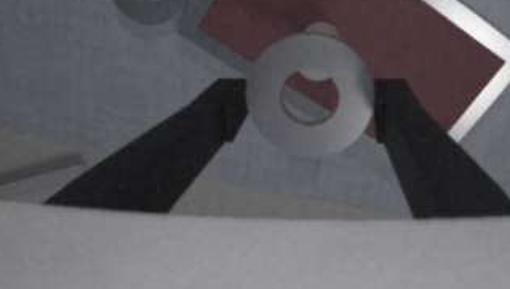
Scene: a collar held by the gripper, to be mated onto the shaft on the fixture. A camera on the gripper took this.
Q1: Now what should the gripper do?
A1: Swing the collar's tail end 5.9° away from the viewer, pivoting on its leading end. Move the collar 2.9 mm away from the viewer. Then guide it straight on.

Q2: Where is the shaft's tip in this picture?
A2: (317, 61)

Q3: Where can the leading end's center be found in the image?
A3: (310, 93)

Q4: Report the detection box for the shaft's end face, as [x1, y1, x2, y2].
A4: [296, 40, 338, 80]

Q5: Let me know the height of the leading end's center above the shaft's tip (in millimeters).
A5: 39.3

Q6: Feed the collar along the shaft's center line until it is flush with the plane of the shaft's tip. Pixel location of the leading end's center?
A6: (318, 54)
